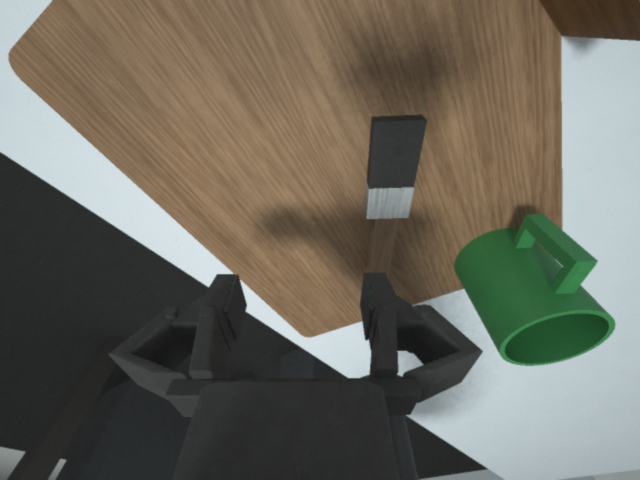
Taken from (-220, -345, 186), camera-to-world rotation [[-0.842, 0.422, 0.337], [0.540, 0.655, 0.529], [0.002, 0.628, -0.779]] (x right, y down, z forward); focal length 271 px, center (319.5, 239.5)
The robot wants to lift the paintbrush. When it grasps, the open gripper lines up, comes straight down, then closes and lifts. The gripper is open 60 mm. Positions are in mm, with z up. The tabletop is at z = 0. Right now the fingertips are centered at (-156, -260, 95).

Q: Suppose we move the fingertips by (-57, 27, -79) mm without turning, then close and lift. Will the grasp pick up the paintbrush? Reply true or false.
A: false

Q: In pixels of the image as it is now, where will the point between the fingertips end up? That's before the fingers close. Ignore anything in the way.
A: (395, 197)

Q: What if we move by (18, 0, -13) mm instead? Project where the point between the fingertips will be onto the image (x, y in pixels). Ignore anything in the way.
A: (278, 283)

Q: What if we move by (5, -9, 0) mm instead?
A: (283, 282)

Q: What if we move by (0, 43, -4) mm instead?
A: (343, 324)

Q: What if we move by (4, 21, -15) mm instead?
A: (318, 292)
